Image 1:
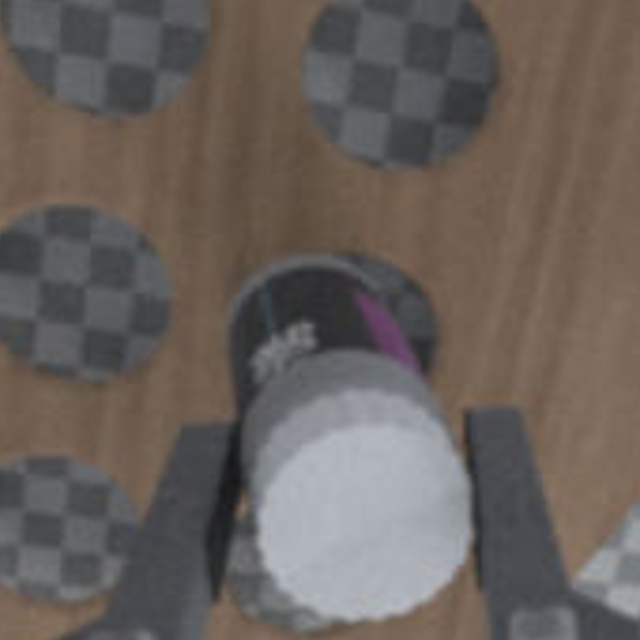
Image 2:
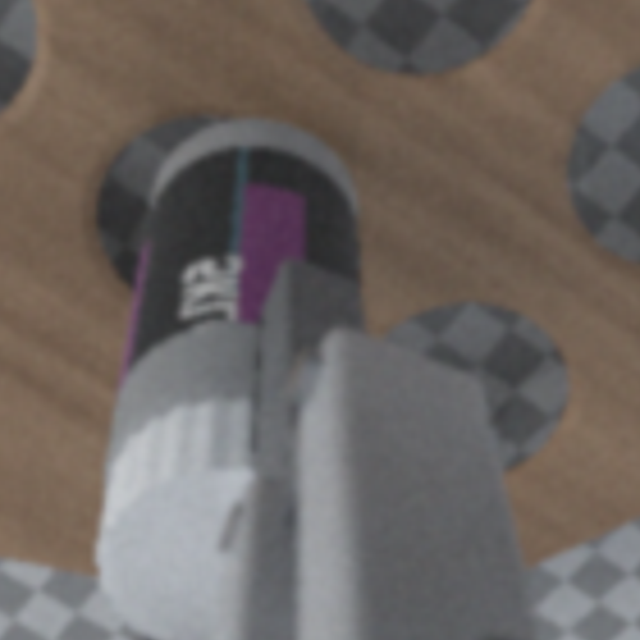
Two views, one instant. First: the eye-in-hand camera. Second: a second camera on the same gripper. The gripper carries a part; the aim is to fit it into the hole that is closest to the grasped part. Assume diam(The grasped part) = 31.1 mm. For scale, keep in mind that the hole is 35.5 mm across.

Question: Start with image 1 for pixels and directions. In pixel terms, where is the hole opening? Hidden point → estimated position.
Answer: [349, 341]

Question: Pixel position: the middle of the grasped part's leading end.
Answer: [307, 329]

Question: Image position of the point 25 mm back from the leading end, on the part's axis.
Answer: [322, 376]

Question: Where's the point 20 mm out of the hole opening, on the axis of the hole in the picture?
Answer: [352, 383]

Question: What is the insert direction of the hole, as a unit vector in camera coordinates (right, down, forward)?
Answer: [-0.10, -0.43, 0.90]

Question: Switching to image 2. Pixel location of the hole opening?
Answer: [209, 225]

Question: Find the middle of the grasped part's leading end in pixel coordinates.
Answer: [255, 206]

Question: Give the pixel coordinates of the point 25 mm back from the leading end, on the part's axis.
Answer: [249, 296]

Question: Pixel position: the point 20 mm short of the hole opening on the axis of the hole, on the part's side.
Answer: [201, 283]

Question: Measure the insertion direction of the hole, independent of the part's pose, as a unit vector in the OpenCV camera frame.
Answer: [-0.02, -0.52, 0.85]

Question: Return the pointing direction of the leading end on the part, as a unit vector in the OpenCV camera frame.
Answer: [-0.02, -0.61, 0.79]

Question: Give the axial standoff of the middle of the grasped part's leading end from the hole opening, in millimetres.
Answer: 4.4

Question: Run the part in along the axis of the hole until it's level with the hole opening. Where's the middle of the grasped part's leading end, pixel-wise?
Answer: [256, 194]

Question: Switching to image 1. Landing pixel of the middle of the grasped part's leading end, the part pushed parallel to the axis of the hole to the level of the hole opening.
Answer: [307, 321]

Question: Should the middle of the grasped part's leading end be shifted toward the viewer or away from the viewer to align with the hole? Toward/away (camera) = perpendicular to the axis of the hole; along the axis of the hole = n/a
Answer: Away

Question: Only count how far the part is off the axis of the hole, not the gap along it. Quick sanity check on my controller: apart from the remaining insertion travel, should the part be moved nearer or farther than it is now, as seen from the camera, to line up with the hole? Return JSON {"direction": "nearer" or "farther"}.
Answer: {"direction": "farther"}

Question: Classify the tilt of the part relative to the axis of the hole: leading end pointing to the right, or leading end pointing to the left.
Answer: Left

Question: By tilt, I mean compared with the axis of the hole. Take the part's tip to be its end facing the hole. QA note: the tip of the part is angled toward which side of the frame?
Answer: Left

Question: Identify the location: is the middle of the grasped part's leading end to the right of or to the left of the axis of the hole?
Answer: Left

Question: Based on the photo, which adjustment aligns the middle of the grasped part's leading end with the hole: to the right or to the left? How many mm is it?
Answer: 7.9 mm right

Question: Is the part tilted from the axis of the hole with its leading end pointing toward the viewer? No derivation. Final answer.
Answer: No

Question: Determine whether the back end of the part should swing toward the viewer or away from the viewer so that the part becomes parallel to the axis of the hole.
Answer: Away

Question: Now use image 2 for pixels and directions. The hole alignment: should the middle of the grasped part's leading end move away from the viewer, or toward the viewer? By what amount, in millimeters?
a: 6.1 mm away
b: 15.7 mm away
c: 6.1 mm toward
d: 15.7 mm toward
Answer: a

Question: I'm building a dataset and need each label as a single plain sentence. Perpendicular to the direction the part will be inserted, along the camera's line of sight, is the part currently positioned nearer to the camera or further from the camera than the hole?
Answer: It is positioned nearer to the camera.
